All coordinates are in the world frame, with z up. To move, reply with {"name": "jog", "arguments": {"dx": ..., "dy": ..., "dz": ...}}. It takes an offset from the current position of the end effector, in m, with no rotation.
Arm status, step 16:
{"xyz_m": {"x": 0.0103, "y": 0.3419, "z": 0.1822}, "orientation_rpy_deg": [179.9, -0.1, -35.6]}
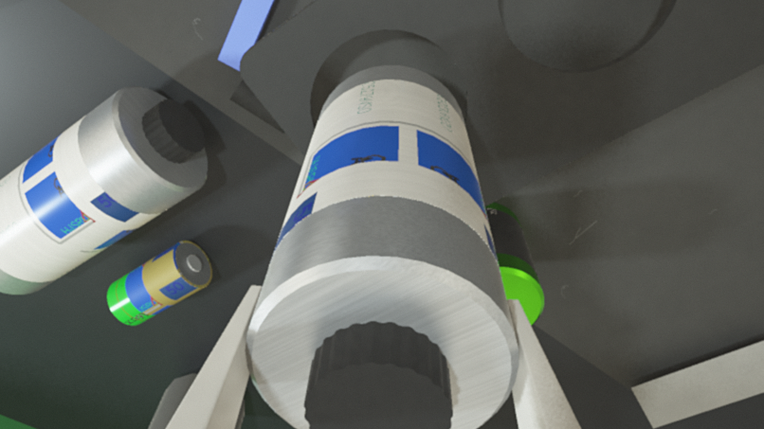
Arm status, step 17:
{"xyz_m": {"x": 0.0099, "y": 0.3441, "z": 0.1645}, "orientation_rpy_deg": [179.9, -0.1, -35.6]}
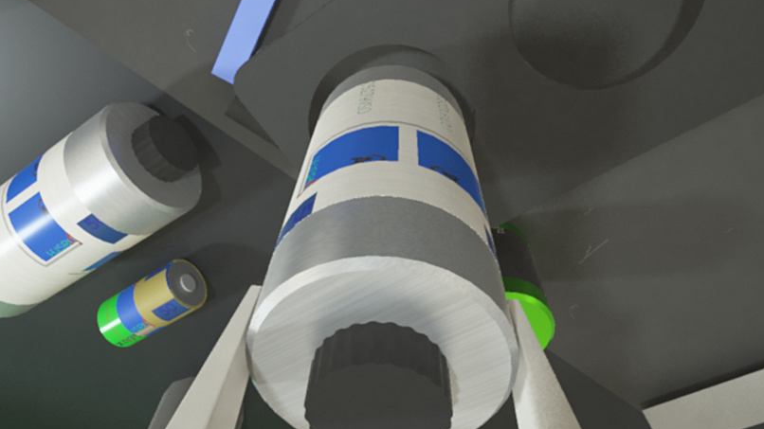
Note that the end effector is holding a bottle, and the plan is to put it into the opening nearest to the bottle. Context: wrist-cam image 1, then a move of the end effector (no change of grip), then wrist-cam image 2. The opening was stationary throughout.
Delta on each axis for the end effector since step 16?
{"x": -0.0004, "y": 0.0022, "z": -0.0177}
